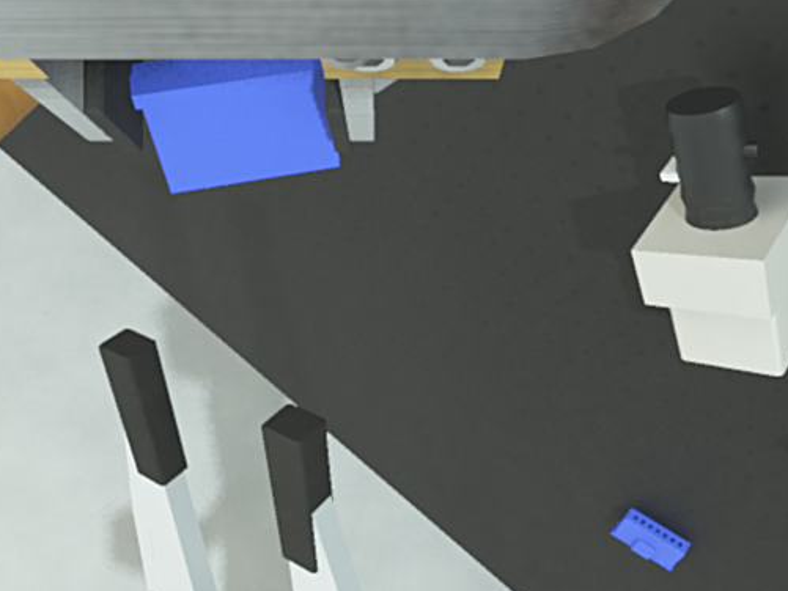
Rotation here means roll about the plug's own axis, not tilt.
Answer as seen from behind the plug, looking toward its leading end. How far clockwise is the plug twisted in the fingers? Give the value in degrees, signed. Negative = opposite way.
-13
